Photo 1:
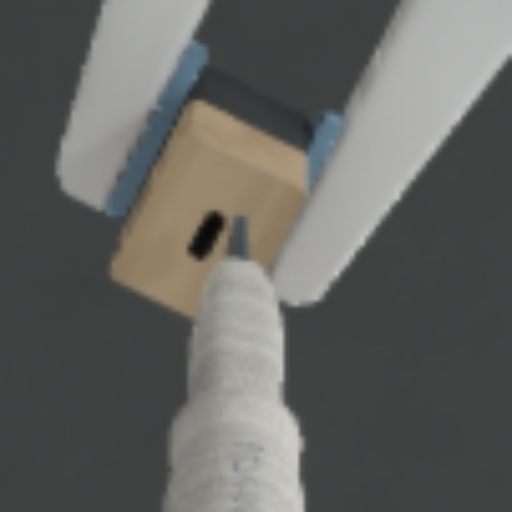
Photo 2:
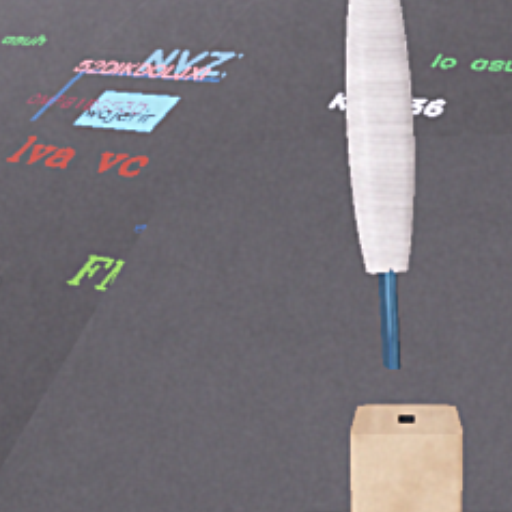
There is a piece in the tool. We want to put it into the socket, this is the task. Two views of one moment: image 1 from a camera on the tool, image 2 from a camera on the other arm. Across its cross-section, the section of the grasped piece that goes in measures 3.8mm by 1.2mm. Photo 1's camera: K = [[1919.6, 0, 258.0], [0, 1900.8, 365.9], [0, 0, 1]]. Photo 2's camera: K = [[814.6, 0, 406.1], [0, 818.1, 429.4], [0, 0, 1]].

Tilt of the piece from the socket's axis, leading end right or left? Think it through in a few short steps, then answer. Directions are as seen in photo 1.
Leading end at [237, 238]
30 mm back along its center line: [235, 410]
If it were straight, that would be at [216, 399]
The difference has a component of 20.7 px right
At about 16.76 px/mm, that's 20.7 / 16.76 = 1.2 mm
Its back end leans asin(1.2 / 30) = 2° that way, so its leading end points left
Answer: left

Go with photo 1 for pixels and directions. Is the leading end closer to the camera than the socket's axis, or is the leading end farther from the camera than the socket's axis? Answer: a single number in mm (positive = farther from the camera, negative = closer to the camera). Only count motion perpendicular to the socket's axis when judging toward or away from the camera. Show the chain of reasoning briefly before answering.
Photo 1: leading end at [237, 238], socket at [206, 235]
Photo 2: leading end at [391, 367], socket at [406, 418]
Let g be the gap along the axis, d the offset away from photo 1's camera, and s the offset to the right in photo 1
s ≈ 2.3 mm
In photo 1 it looks -0.2 mm out along the axis: 0.33 g + 0.94 d - 0.02 s = -0.2
In photo 2 it looks 5.1 mm out along the axis: 0.98 g + 0.21 d - 0.07 s = 5.1
Solving: g = 5.8 mm, d = -2.2 mm
Answer: -2.2

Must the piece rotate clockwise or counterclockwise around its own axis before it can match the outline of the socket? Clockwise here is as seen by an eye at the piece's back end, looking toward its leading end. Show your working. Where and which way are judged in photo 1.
Across its leading end, its midline runs from [229, 236] to [245, 240]
Matched to the socket, that would run from [229, 234] to [244, 241]
So it's rolled about 14° counterclockwise
Answer: clockwise
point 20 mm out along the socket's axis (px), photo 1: [190, 330]
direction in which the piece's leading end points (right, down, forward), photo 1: [-0.01, -0.41, 0.91]
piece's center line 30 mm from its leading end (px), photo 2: [375, 34]
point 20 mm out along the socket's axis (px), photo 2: [406, 218]
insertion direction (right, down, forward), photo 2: [0.00, 0.97, 0.23]
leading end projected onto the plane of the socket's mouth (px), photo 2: [391, 425]
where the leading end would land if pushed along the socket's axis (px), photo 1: [240, 213]

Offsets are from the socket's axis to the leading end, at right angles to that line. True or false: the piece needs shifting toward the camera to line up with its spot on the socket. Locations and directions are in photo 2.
False
